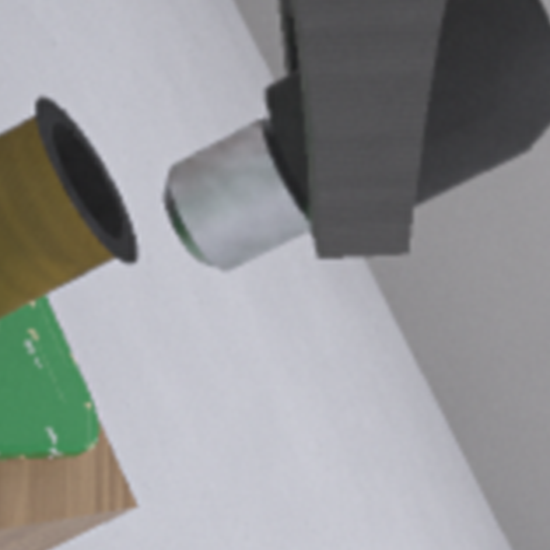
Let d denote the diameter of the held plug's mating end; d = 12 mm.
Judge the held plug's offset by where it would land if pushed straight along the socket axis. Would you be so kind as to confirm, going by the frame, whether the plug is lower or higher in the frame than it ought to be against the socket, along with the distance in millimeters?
Lower, 8.2 mm
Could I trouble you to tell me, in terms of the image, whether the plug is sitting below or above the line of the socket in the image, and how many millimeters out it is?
Below, 8.2 mm
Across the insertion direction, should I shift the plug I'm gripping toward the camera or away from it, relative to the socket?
I should shift it toward the camera.
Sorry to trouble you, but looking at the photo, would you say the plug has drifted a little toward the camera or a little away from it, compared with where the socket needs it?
away
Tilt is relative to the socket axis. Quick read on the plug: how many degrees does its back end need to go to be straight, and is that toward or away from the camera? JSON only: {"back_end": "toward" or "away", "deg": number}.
{"back_end": "away", "deg": 5.1}
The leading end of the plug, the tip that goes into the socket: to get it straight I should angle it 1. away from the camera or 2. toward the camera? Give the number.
2
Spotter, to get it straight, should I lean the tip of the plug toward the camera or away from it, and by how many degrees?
Toward the camera, 5.1°
